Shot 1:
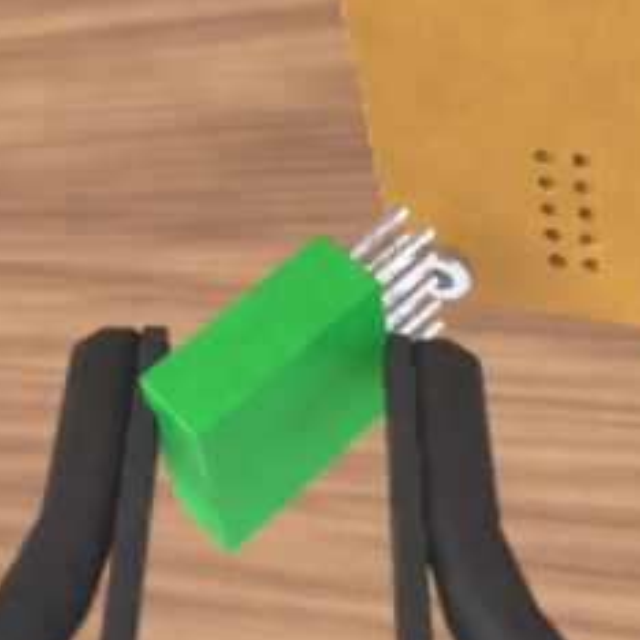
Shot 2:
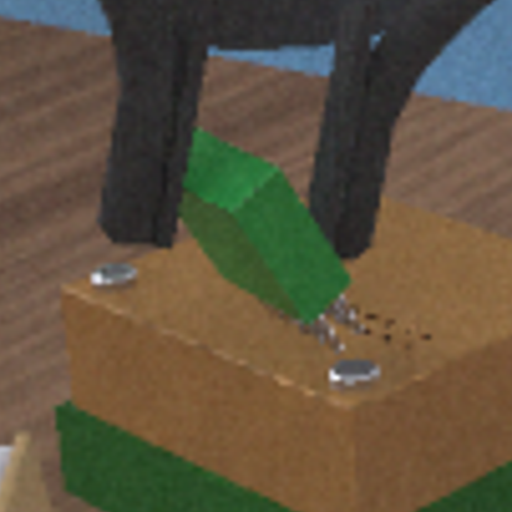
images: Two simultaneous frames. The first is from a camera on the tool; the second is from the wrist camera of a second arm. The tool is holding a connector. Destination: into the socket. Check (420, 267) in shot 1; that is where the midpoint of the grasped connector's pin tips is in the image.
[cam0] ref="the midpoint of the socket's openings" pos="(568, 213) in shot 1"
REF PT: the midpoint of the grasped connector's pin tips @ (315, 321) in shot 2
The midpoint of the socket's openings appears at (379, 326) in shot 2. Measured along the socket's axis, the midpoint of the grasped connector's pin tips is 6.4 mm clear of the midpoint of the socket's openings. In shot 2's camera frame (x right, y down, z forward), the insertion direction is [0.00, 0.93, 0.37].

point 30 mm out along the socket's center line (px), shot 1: (504, 494)
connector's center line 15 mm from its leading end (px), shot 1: (306, 364)
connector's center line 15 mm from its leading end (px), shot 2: (263, 245)
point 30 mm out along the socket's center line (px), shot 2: (367, 118)
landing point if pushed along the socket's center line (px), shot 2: (318, 366)
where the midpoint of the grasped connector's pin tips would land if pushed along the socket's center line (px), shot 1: (436, 218)

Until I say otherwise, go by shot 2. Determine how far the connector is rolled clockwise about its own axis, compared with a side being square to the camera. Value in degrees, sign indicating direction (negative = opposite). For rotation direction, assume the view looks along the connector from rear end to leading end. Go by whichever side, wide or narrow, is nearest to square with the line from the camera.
-18

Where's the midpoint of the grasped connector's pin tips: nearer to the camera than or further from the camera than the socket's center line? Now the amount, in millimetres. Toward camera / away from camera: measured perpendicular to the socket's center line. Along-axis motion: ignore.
11 mm nearer

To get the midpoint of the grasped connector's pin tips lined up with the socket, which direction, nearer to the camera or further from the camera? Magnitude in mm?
11 mm further

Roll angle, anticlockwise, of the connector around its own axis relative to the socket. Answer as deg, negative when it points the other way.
-6

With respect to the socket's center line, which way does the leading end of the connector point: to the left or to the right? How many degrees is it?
22° right

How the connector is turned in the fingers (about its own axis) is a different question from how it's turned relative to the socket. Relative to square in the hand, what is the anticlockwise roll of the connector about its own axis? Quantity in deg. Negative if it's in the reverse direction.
12

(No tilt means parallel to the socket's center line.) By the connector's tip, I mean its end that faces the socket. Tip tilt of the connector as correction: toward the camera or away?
As correction, the tip should be tilted 20° toward the camera.

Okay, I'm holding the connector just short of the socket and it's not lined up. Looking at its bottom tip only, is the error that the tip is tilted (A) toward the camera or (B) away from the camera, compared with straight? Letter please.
B

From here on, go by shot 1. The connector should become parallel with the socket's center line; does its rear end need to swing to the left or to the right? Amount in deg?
28° right
